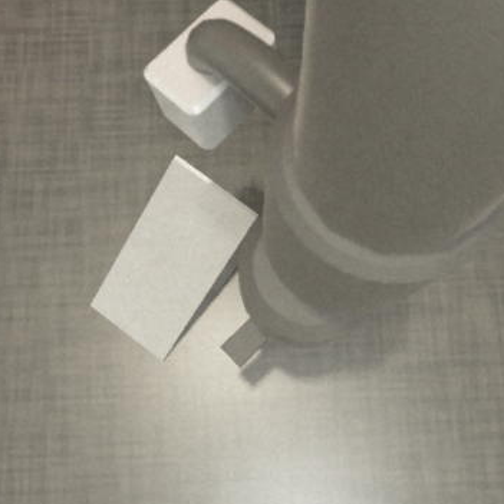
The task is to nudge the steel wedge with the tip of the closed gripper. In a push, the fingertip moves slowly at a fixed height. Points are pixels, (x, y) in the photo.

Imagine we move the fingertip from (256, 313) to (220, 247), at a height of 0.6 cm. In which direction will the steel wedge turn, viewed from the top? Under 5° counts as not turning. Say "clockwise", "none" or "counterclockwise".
counterclockwise
